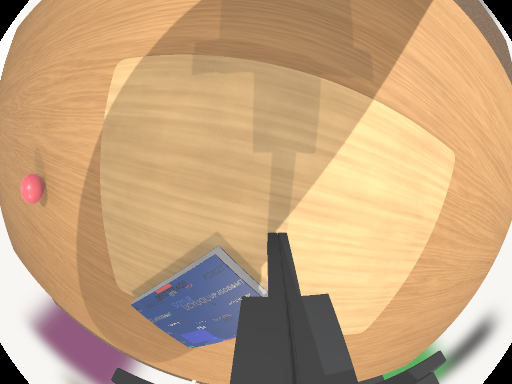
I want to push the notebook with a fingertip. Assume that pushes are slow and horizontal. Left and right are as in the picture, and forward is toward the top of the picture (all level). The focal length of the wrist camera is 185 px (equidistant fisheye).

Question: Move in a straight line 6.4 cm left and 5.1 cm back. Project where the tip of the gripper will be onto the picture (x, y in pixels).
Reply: (197, 287)

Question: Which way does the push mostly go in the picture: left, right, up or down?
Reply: left

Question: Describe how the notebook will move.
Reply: It slides, and turns counterclockwise by about 15° (seen from above).

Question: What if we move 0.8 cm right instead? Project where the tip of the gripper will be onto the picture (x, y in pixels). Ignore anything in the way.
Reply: (288, 239)

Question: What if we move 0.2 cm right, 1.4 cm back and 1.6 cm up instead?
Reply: (279, 270)

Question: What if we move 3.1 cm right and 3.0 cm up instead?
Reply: (334, 265)
